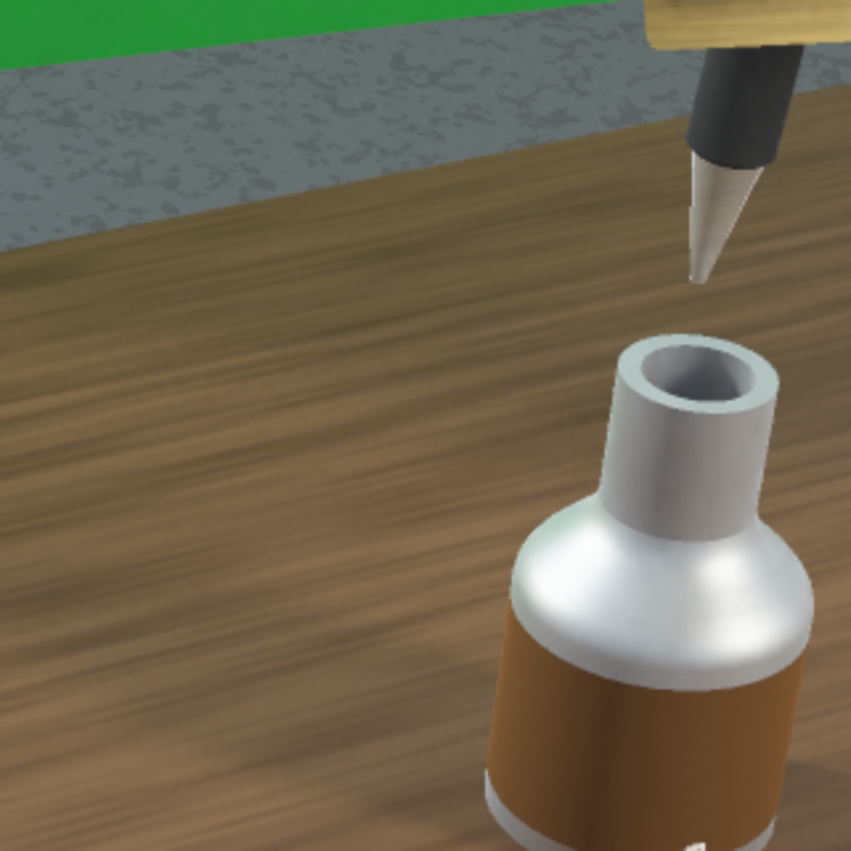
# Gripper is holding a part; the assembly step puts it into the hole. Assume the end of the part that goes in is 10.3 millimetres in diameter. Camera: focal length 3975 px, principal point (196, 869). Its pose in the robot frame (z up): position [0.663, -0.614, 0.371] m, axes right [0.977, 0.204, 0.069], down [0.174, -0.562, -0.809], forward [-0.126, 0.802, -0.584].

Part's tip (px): (697, 280)
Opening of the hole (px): (698, 373)
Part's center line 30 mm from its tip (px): (746, 83)
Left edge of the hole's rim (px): (640, 364)
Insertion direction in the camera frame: [-0.07, 0.81, 0.58]
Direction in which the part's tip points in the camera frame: [-0.15, 0.81, 0.56]
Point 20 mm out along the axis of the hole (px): (719, 244)
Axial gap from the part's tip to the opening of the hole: 10 mm
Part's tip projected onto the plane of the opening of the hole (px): (687, 342)
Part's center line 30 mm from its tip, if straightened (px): (728, 82)

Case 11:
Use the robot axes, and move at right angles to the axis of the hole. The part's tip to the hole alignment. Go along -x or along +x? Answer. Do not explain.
+x

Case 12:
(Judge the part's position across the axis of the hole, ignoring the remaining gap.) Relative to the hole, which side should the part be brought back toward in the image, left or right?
Right

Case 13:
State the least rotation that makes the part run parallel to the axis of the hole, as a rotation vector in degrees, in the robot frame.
[2, -5, 0]

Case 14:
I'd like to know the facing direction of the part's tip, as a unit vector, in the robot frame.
[-0.08, -0.03, -1.00]

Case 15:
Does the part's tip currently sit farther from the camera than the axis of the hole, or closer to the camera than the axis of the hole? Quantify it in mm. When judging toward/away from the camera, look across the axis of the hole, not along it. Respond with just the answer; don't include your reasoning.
Farther, 9 mm

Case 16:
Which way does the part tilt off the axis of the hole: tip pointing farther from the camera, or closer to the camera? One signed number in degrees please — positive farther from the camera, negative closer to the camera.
-2

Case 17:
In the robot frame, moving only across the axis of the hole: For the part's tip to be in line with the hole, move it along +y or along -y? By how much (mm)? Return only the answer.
-y, 9 mm
